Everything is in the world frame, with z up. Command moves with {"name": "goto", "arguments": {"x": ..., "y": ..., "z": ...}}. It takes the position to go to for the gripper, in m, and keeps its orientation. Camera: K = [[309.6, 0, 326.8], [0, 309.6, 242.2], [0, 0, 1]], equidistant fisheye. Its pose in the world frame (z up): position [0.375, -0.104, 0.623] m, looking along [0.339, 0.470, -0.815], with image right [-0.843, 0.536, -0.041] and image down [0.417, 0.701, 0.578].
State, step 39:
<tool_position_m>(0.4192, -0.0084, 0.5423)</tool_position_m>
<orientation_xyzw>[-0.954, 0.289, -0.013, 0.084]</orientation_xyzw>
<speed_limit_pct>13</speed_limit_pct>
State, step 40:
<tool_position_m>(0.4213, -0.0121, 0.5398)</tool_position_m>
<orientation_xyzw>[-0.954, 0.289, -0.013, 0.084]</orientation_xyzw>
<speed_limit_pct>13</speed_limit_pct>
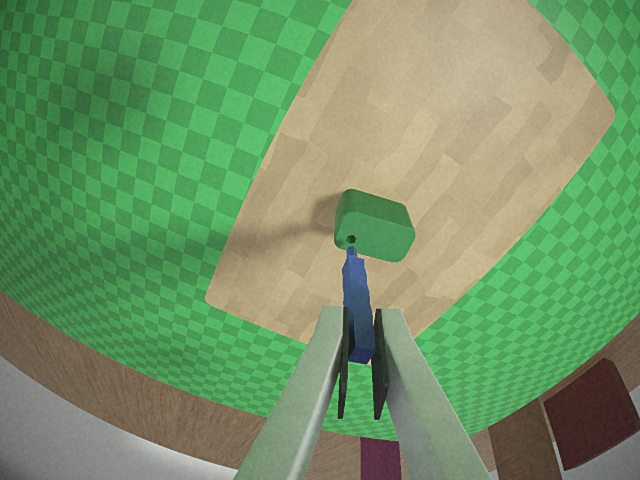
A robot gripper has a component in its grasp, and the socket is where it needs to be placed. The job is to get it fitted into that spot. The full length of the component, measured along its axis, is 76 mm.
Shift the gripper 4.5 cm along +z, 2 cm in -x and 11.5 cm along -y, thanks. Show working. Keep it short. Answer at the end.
Now at (0.4213, -0.0121, 0.5398)
Move by (-0.0200, -0.1150, 0.0450)
x: 0.4213 - 0.0200 = 0.4013
y: -0.0121 - 0.1150 = -0.1271
z: 0.5398 + 0.0450 = 0.5848
Final answer: {"name": "goto", "arguments": {"x": 0.4013, "y": -0.1271, "z": 0.5848}}

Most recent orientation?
[-0.954, 0.289, -0.013, 0.084]

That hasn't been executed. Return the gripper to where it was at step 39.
{"name": "goto", "arguments": {"x": 0.4192, "y": -0.0084, "z": 0.5423}}

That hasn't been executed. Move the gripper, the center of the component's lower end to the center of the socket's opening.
{"name": "goto", "arguments": {"x": 0.4212, "y": -0.0120, "z": 0.5289}}
